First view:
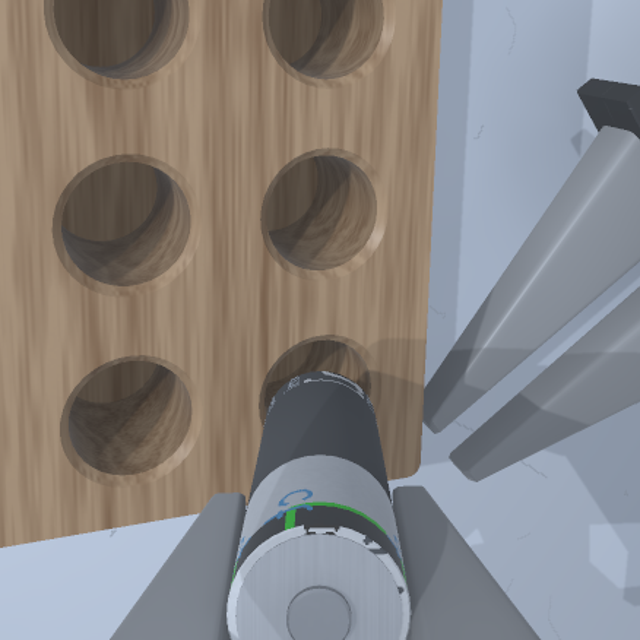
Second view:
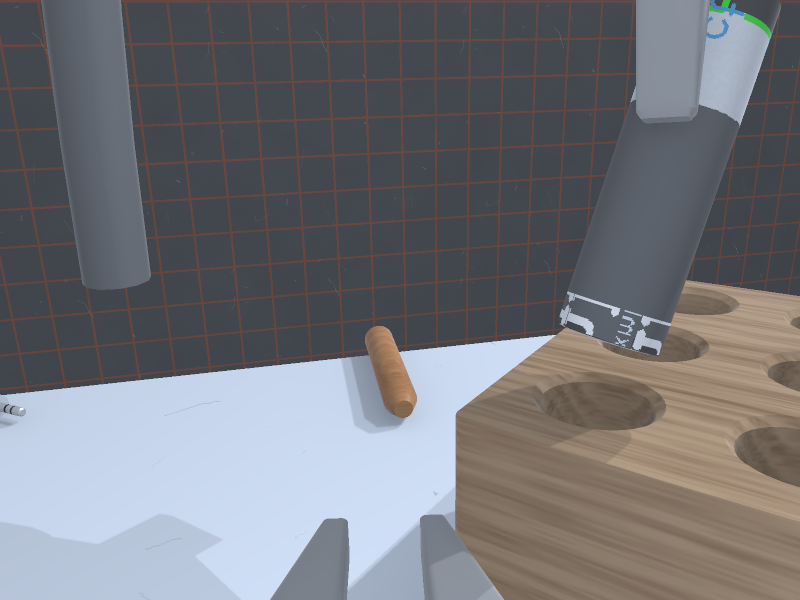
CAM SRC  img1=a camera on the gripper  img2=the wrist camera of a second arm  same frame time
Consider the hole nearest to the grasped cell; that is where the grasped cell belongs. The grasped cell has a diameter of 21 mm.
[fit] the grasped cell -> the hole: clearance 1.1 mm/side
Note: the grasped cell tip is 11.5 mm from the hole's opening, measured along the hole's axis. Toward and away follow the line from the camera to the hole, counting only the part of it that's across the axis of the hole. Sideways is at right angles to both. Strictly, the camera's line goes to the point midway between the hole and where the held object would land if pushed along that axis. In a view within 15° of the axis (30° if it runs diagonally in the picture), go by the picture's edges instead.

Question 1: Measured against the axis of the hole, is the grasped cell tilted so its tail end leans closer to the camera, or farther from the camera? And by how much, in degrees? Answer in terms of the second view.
Farther, 17°
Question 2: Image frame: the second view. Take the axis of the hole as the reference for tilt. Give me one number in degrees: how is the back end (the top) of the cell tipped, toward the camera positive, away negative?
-17°
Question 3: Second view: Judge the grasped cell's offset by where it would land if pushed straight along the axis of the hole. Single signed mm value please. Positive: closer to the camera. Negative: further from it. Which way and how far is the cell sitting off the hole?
-4
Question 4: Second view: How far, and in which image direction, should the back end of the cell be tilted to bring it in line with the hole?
14° to the left
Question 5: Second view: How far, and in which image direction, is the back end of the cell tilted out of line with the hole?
14° to the right
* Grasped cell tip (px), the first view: [320, 425]
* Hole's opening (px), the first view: [321, 397]
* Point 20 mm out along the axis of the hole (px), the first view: [359, 440]
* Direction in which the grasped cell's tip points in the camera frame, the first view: [-0.02, -0.07, 1.00]
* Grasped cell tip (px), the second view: [607, 339]
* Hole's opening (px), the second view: [597, 398]
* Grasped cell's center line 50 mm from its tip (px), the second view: [688, 99]
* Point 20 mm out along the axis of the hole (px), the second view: [604, 305]
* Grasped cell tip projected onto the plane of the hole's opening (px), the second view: [603, 390]
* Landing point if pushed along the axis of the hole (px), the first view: [301, 401]
